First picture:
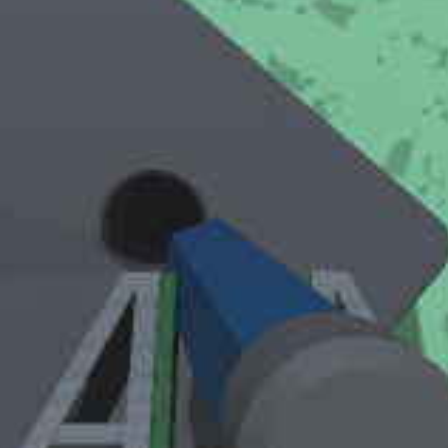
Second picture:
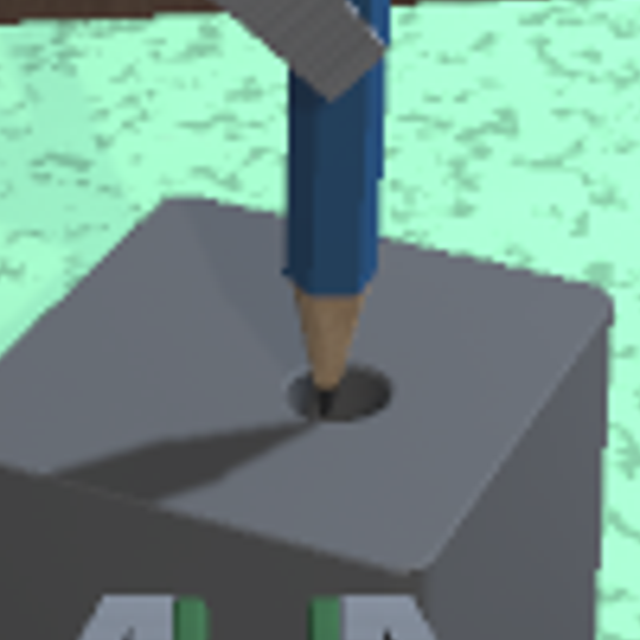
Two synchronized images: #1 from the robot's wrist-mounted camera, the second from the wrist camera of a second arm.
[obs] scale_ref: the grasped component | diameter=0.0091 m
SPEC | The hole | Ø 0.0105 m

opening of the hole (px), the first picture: (152, 226)
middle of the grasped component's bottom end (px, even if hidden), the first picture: (198, 253)
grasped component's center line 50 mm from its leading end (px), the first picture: (242, 310)
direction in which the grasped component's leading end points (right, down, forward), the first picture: [-0.11, 0.07, 0.99]
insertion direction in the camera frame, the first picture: [-0.02, 0.06, 1.00]
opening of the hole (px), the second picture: (337, 390)
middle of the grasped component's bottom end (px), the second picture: (325, 413)
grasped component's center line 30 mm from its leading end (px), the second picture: (334, 157)
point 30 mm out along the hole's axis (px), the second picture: (337, 125)
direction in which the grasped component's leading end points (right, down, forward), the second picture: [-0.03, 0.85, 0.53]
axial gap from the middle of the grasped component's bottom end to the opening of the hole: 1 mm
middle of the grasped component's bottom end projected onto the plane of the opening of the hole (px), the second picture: (325, 419)
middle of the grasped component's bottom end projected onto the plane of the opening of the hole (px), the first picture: (198, 252)
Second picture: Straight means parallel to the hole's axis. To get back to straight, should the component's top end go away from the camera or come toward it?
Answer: Away
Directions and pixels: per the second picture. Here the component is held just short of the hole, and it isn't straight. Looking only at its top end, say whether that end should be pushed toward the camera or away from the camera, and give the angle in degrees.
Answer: Away from the camera, 5°
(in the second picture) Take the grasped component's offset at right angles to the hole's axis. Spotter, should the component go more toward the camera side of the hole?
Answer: No
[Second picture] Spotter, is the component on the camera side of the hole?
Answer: Yes
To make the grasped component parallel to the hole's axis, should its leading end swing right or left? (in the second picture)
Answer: right
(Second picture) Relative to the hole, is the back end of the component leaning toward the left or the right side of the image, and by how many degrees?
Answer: Toward the right side, 2 degrees
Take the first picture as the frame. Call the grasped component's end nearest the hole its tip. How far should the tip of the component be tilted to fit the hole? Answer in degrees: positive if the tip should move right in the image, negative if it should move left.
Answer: +5°
